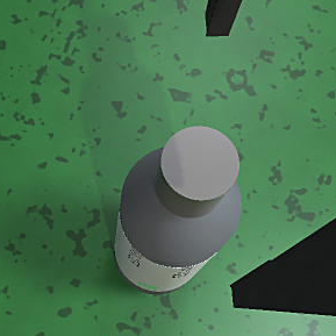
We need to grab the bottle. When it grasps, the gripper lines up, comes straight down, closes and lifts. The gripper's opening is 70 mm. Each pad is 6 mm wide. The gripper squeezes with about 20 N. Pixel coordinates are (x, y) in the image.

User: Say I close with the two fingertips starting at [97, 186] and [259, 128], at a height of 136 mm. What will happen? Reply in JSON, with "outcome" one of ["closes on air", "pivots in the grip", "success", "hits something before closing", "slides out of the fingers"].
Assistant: {"outcome": "slides out of the fingers"}
